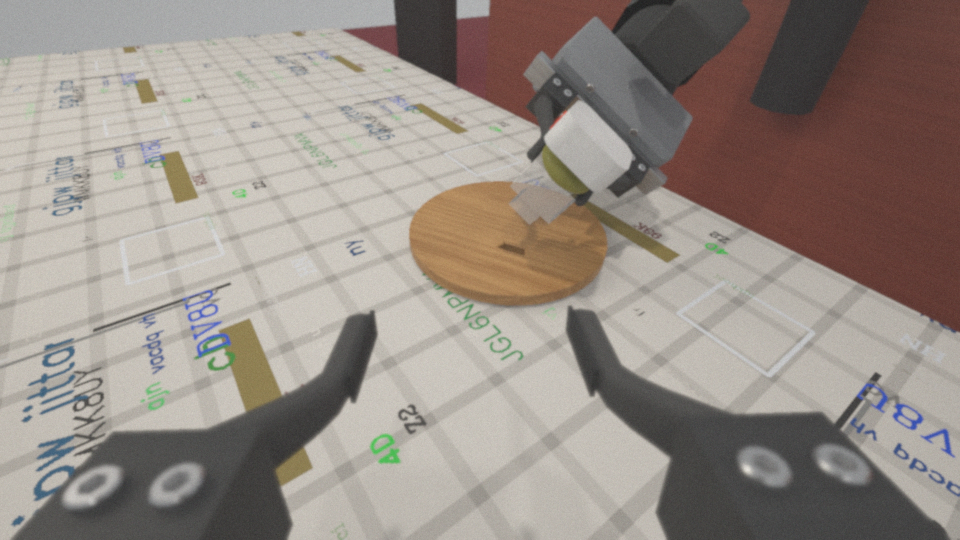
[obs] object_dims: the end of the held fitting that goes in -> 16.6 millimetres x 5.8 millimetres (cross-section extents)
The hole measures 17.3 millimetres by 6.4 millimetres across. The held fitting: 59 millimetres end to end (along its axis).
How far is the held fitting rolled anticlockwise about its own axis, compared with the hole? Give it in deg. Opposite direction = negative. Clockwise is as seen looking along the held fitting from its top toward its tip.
1
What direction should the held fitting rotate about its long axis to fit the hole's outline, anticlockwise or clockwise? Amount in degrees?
1° clockwise
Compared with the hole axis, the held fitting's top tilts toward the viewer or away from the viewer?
Toward
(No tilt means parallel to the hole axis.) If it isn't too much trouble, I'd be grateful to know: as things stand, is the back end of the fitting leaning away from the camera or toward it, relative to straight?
Toward
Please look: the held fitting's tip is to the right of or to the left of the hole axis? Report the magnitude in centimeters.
0.21 cm right
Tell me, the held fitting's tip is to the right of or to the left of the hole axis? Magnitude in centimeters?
0.21 cm right
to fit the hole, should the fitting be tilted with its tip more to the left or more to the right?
right
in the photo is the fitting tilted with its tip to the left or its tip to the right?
left
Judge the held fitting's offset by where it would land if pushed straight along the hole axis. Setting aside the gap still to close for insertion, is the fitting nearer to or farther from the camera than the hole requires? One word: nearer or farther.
nearer
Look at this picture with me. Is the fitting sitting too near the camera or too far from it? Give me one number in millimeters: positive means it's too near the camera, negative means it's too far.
+4.1 mm
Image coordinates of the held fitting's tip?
(520,212)
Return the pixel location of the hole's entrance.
(513,247)
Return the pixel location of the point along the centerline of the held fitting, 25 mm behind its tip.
(551,182)
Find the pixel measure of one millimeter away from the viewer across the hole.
1.0
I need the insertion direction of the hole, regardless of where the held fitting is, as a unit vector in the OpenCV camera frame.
[-0.03, 0.77, 0.64]
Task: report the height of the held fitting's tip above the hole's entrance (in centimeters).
2.75
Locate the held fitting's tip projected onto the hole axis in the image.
(517,208)
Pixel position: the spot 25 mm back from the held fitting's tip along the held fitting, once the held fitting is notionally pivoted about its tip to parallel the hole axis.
(525,170)
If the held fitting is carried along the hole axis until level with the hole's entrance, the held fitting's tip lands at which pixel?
(516,252)
